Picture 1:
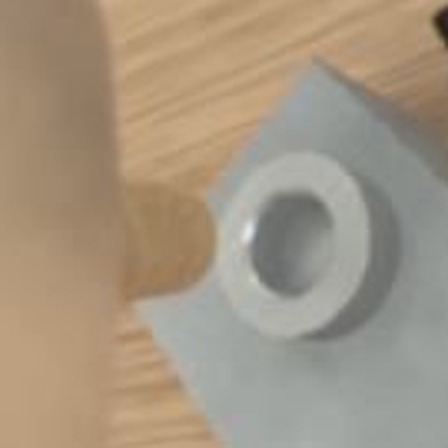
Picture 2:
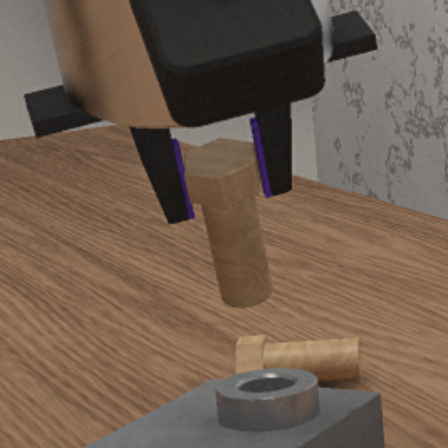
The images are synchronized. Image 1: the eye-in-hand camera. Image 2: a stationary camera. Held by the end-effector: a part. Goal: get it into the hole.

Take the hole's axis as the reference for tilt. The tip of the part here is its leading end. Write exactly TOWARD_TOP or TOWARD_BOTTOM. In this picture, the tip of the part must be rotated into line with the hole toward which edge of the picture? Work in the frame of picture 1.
TOWARD_BOTTOM
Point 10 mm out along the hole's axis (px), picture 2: (264,354)
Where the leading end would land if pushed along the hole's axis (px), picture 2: (254,384)
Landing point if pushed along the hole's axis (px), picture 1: (286,265)

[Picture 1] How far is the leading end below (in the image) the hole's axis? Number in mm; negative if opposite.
3.9

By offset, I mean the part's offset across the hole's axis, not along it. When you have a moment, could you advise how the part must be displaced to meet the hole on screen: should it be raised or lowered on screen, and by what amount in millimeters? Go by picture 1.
Raised, 3.9 mm
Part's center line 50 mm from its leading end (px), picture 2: (220,165)
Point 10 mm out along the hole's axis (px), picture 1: (252,235)
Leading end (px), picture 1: (163,238)
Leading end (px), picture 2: (246,292)
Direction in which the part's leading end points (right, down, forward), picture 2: [0.11, 0.86, 0.50]
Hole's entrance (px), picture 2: (266,382)
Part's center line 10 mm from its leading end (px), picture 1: (133,238)

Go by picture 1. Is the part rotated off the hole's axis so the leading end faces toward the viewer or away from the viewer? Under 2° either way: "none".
Away
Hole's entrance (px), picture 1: (286,243)
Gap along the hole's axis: 31.9 mm
